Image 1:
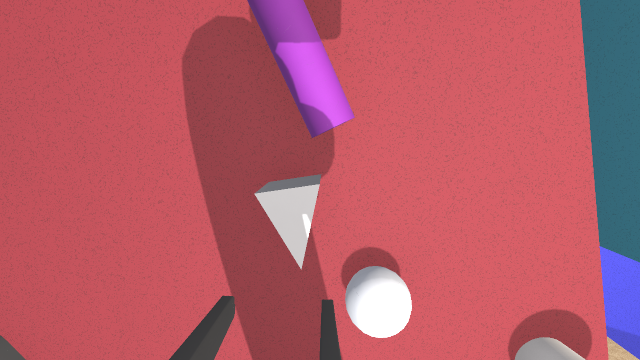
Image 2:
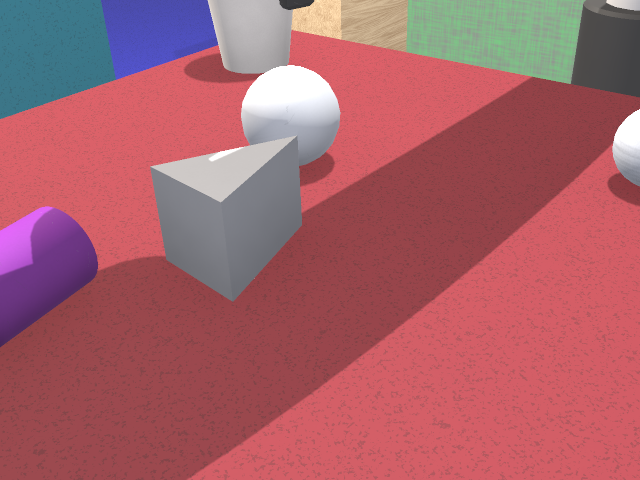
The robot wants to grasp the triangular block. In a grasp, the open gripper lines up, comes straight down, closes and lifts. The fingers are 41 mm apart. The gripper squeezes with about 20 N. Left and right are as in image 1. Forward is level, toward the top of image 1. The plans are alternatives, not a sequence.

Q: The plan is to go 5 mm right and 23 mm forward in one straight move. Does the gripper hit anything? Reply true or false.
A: false

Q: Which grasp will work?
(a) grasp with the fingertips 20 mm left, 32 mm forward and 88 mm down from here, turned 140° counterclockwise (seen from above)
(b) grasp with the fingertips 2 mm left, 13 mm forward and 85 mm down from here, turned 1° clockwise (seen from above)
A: (b)

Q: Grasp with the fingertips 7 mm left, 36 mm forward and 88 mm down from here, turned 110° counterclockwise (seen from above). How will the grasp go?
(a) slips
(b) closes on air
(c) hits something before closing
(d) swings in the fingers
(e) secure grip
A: c

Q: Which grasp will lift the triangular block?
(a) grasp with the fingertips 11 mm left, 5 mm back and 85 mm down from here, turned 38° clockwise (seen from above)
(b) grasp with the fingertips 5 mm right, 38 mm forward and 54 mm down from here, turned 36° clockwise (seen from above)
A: (a)

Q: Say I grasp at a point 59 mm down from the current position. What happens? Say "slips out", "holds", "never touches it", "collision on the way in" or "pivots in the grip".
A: never touches it
